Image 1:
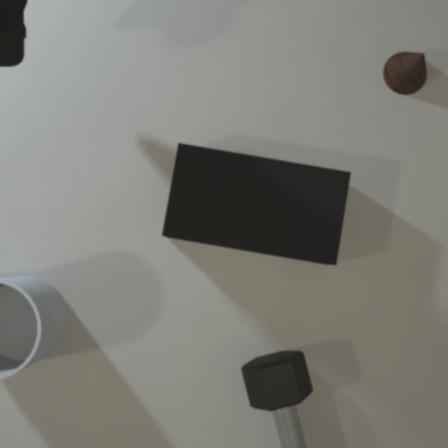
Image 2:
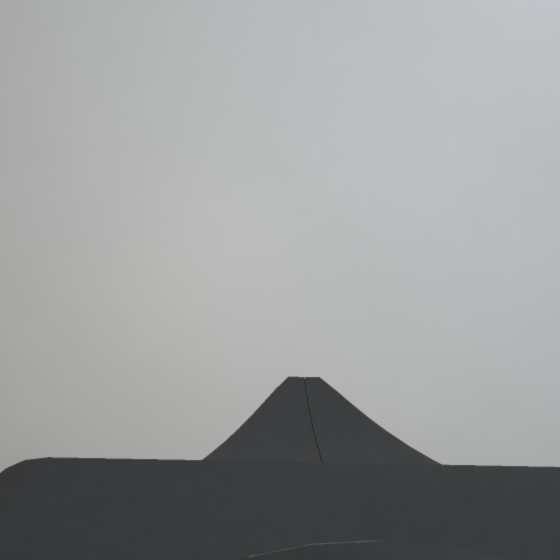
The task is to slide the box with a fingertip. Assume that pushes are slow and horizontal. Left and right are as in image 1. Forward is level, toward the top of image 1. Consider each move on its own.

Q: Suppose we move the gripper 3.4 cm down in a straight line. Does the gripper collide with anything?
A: No.

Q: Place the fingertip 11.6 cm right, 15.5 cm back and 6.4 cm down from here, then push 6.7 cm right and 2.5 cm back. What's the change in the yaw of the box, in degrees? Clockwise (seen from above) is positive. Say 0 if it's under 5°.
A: -18

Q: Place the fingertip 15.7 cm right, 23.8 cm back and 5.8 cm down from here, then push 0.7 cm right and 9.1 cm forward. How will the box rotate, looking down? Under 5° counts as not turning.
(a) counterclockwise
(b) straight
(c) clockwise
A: c

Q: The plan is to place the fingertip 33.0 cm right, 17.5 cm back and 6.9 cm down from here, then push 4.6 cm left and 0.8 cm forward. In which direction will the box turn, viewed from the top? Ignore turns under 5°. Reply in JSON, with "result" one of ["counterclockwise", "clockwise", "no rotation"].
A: {"result": "no rotation"}

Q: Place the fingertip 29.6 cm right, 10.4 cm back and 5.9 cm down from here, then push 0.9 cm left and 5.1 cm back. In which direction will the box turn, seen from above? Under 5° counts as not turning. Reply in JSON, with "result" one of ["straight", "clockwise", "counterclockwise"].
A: {"result": "clockwise"}

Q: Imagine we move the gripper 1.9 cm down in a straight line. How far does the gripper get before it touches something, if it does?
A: All the way

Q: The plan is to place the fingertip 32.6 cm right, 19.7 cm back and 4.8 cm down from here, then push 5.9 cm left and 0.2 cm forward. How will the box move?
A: It slides, and turns clockwise by about 5° (seen from above).

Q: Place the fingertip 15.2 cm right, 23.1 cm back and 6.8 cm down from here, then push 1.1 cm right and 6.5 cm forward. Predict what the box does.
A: It slides, and turns clockwise by about 25° (seen from above).

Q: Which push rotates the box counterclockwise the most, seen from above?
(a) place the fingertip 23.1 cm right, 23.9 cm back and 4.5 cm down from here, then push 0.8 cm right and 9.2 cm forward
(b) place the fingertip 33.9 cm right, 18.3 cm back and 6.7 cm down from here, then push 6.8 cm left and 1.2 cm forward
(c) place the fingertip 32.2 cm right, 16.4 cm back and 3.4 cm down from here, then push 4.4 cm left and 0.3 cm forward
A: (a)
